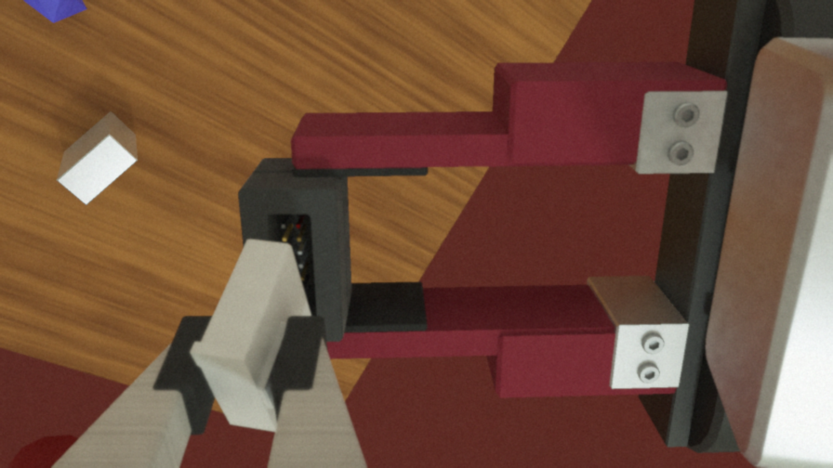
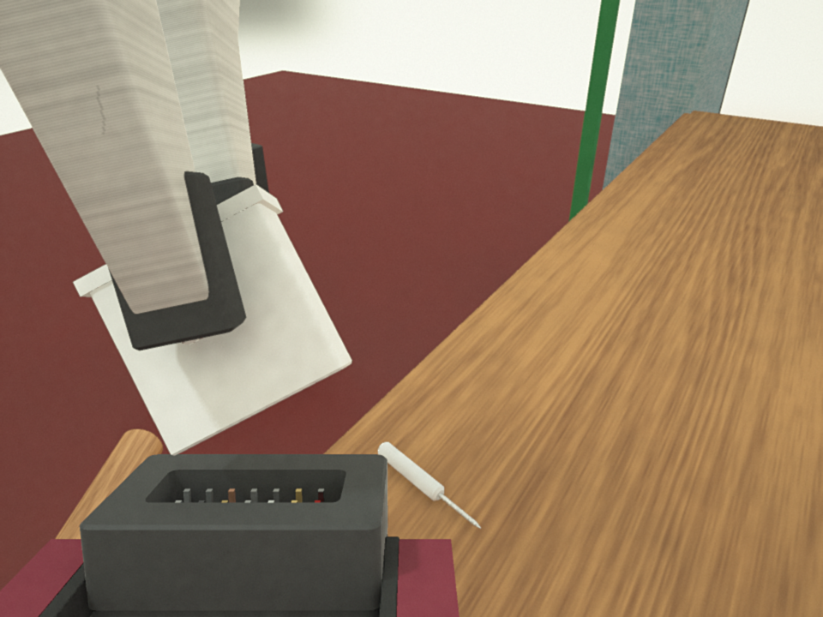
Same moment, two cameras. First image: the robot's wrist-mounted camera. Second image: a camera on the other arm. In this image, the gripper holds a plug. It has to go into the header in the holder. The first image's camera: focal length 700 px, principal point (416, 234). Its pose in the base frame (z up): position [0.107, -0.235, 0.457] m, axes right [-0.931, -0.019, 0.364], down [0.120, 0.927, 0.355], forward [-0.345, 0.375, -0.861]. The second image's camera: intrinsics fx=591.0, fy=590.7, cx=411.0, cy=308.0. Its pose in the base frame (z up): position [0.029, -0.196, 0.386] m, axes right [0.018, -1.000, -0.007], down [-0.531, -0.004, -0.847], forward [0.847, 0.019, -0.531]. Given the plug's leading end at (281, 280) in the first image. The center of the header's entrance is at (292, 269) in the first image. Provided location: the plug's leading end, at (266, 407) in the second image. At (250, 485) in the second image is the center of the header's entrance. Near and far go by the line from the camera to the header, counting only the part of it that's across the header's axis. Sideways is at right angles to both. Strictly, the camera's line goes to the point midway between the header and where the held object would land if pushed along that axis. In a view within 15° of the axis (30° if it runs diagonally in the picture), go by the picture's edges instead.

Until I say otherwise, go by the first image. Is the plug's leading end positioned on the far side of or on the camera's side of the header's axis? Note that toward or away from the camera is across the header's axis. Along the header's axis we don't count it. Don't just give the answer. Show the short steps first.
The first image: leading end at (281, 280), header at (292, 269)
The second image: leading end at (266, 407), header at (250, 485)
Let g be the gap along the axis, d the offset away from the first image's camera, and s the offset to the right in the first image
s ≈ -1.2 mm
In the first image it looks 2.7 mm out along the axis: 0.45 g + 0.89 d + 0.01 s = 2.7
In the second image it looks 9.3 mm out along the axis: 0.9 g + 0.28 d - 0.34 s = 9.3
Solving: g = 10.6 mm, d = -2.3 mm
So: Camera's side

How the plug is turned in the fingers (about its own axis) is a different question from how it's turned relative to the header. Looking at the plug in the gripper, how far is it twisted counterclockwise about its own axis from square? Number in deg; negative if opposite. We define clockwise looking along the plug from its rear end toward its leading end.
+3

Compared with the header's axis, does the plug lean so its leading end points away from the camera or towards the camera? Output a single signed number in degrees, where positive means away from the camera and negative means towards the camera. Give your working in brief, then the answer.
Leading end at (281, 280)
20 mm back along its center line: (245, 371)
If it were straight, that would be at (259, 333)
The difference has a component of 49.8 px away from the camera
At about 5.02 px/mm, that's 49.8 / 5.02 = 9.9 mm
Its rear end leans asin(9.9 / 20) = 30° that way, so its leading end points towards the camera
So: -30

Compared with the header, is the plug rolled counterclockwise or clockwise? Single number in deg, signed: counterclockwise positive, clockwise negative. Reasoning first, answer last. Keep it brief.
Across its leading end, its midline runs from (260, 277) to (302, 283)
Matched to the header, that would run from (260, 277) to (302, 283)
So it's rolled about 0°
So: 0

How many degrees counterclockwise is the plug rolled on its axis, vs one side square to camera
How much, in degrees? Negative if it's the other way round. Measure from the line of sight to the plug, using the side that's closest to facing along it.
+23

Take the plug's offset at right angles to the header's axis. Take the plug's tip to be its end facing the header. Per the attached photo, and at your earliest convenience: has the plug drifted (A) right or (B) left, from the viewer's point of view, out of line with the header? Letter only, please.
B
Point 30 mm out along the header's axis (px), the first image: (263, 344)
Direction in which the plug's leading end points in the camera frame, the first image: [0.19, -0.75, 0.63]
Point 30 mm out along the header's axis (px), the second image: (237, 257)
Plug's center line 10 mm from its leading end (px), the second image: (231, 338)
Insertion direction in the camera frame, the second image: [0.00, 0.98, 0.19]
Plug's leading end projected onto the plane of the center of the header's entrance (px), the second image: (270, 484)
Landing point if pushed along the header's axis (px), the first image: (290, 258)

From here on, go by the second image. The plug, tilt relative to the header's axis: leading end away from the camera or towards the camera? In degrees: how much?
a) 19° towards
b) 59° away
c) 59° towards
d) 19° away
a

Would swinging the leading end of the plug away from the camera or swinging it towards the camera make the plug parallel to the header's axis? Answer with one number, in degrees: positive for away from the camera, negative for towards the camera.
+19
